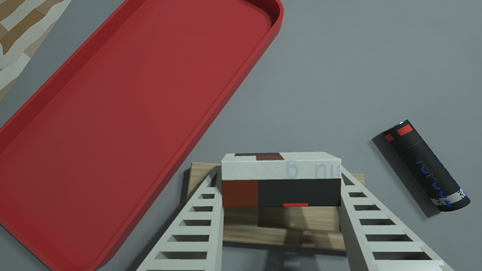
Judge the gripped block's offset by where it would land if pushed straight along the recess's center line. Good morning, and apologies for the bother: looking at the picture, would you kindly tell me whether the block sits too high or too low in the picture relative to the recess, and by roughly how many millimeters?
Too high, by 18.1 mm

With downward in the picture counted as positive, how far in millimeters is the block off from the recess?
-18.1 mm

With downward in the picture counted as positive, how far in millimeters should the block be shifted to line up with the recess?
+18.1 mm

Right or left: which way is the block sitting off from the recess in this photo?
left

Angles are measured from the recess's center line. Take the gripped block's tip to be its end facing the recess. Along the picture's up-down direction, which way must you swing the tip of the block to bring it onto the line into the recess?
Downward

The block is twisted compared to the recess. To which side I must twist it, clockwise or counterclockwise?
Clockwise
